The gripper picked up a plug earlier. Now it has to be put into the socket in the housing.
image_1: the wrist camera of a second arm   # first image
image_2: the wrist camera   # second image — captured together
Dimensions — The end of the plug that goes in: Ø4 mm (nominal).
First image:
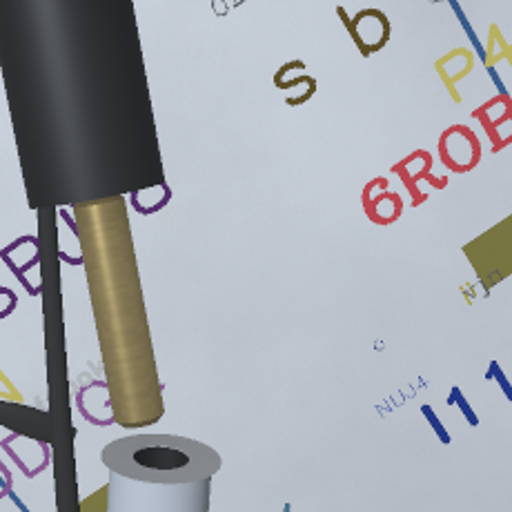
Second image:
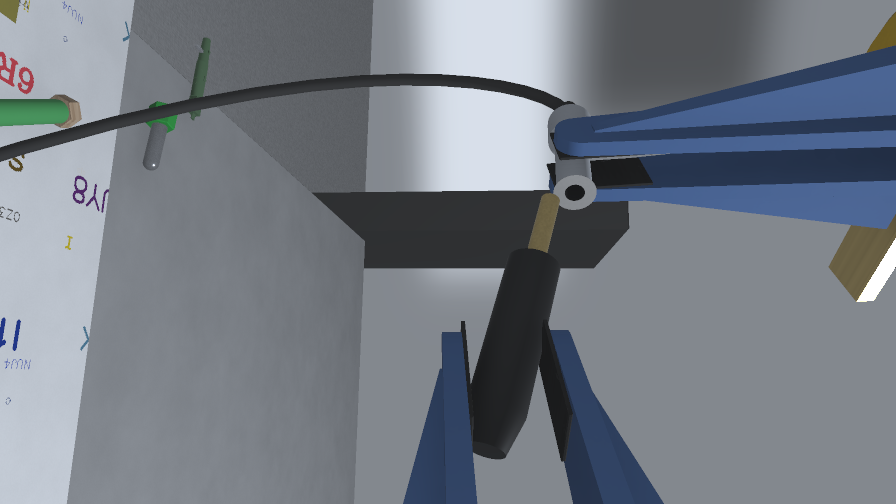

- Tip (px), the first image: (140, 423)
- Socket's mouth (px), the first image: (161, 458)
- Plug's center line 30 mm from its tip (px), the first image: (66, 34)
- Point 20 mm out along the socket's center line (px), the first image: (176, 196)
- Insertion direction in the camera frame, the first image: [-0.04, 0.94, 0.35]
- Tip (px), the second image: (551, 197)
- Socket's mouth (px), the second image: (574, 192)
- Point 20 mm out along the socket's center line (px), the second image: (579, 255)
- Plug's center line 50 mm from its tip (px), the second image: (494, 417)
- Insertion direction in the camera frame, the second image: [0.11, -0.66, 0.74]
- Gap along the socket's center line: 0.8 mm
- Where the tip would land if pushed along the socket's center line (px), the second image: (551, 195)
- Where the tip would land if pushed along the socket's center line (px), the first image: (140, 432)
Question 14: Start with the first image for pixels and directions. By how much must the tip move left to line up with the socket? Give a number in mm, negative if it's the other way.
-1.7
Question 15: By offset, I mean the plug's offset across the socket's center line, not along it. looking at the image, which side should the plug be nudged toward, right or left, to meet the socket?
right
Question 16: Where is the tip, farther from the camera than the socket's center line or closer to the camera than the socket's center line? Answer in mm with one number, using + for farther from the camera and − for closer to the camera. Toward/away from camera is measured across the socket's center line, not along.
4.7
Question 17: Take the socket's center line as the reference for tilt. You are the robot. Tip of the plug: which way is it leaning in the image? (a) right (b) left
a
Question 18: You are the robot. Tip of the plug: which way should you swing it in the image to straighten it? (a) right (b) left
b
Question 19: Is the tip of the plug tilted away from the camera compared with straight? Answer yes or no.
no
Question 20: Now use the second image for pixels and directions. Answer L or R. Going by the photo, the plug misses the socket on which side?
L
